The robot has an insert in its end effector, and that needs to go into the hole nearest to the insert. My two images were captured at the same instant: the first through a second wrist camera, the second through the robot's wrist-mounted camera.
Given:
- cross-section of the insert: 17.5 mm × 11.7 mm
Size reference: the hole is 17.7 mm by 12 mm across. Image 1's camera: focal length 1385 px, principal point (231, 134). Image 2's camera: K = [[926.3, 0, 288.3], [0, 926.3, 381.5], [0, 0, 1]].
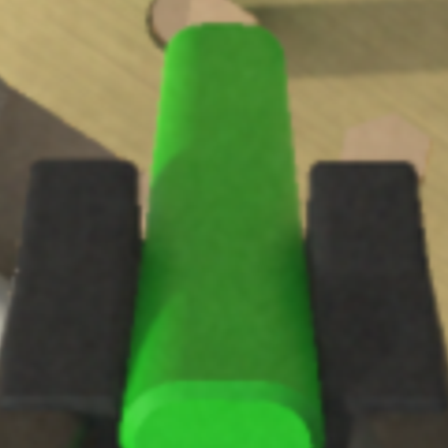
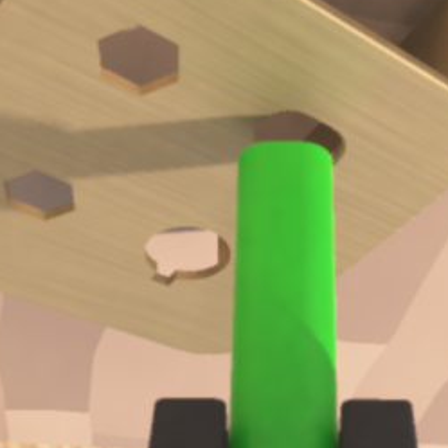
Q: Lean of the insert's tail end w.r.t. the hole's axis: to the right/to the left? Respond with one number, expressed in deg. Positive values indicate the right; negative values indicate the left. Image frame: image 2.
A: -3
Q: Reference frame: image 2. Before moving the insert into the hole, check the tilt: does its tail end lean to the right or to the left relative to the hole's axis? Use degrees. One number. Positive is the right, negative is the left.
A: -3
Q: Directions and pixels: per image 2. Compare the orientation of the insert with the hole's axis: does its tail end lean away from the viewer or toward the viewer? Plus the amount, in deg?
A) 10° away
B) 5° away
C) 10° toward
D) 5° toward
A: B
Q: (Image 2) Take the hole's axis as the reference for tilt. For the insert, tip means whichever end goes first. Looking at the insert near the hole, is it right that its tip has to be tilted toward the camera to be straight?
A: No
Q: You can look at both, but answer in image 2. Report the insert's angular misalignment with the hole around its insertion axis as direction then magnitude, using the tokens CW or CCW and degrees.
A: CCW 36
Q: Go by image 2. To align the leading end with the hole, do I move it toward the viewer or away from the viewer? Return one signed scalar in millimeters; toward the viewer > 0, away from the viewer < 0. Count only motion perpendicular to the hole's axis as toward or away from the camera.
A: -1.7
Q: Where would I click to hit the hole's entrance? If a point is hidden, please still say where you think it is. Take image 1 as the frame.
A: (206, 33)
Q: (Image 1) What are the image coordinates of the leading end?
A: (224, 58)
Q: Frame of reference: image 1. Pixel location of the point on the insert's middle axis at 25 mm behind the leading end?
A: (224, 128)
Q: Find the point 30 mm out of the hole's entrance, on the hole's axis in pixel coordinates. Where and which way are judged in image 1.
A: (191, 130)
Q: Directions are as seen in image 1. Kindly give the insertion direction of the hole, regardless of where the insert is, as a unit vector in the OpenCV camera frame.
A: [0.05, -0.48, 0.87]
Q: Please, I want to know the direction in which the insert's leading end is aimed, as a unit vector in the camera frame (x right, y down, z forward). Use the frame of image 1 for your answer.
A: [0.00, -0.41, 0.91]
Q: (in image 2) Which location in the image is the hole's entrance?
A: (299, 142)
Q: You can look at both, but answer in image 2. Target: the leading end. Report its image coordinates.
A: (284, 157)
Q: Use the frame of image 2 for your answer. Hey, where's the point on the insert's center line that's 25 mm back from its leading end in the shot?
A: (284, 273)
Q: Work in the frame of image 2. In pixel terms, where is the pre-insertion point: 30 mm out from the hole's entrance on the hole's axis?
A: (308, 270)
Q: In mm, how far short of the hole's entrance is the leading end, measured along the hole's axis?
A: 5.2 mm
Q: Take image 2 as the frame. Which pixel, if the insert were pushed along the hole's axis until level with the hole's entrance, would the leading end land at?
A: (283, 137)
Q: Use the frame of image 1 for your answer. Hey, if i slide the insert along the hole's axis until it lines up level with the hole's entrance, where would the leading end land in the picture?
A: (226, 43)
